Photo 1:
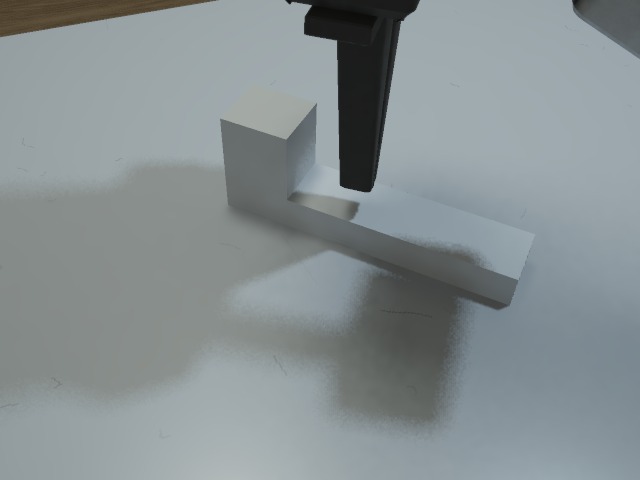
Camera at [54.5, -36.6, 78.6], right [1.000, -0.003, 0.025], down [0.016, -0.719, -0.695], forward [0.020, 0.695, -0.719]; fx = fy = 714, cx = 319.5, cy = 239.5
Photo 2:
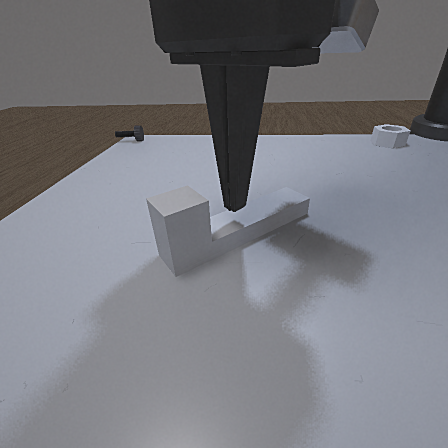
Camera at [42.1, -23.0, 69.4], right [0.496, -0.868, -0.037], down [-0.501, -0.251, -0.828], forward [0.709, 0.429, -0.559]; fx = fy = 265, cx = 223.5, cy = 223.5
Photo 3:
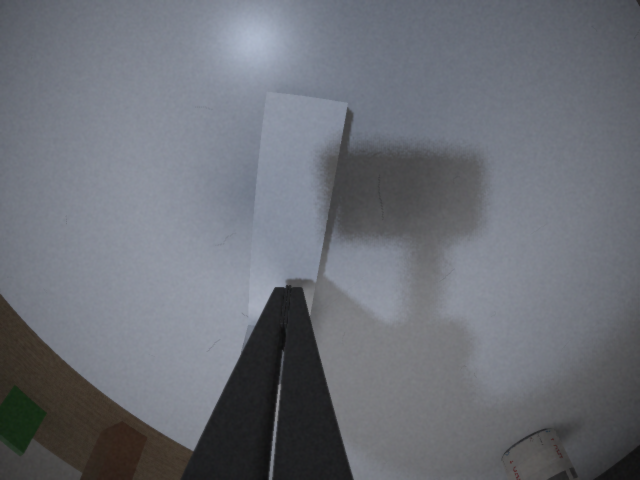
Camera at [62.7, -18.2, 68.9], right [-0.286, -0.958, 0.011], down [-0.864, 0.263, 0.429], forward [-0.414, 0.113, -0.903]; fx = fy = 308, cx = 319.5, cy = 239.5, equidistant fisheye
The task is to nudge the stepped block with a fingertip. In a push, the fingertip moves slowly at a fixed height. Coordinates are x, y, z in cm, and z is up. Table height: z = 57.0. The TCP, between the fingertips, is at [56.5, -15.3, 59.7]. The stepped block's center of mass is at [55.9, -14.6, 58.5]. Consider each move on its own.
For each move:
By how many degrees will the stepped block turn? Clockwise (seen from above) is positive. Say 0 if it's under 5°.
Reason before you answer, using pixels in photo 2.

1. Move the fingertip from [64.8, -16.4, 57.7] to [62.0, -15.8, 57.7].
Center of mass: [223, 223]
Path: [286, 189] to [270, 200]
The line of the push goes through the center of mass.
That leaves almost no lever to turn it.
Answer: 0

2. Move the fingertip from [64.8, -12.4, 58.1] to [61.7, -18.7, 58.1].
Center of mass: [223, 223]
Path: [248, 177] to [301, 204]
Looking along the push, its line passes 7.1 cm left of the center of mass.
Pushing on the left turns it clockwise.
Answer: 20

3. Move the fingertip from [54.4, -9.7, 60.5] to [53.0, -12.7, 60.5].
Center of mass: [223, 223]
Path: [154, 194] to [174, 212]
Looking along the push, its line passes 3.4 cm right of the center of mass.
Pushing on the right turns it counterclockwise.
Answer: -13

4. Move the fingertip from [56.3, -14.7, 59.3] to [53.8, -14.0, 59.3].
Center of mass: [223, 223]
Path: [226, 211] to [199, 227]
The line of the push goes through the center of mass.
That leaves almost no lever to turn it.
Answer: 0

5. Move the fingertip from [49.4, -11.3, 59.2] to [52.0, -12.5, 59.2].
Center of mass: [223, 223]
Path: [122, 254] to [165, 237]
Looking along the push, its line passes 0.1 cm left of the center of mass.
That leaves almost no lever to turn it.
Answer: 0

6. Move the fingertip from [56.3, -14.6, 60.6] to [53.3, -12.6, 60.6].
Center of mass: [223, 223]
Path: [225, 196] to [176, 209]
Looking along the push, its line passes 0.2 cm right of the center of mass.
That leaves almost no lever to turn it.
Answer: 0
